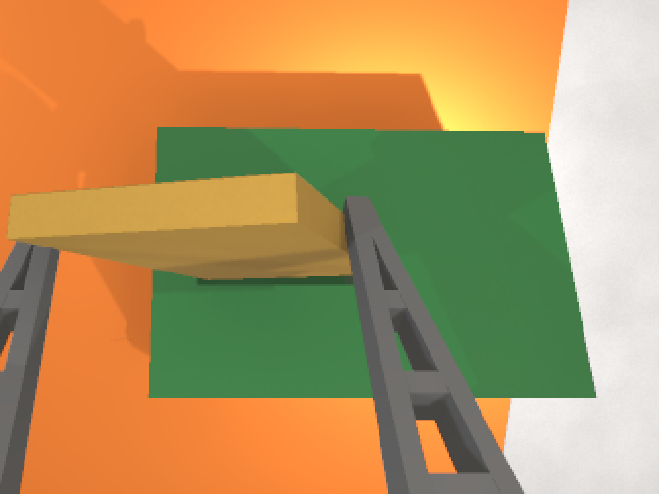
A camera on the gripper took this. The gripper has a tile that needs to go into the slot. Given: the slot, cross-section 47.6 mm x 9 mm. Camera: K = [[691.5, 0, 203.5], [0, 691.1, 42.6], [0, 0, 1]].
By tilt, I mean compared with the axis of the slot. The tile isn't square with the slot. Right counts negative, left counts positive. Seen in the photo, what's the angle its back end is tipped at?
23°
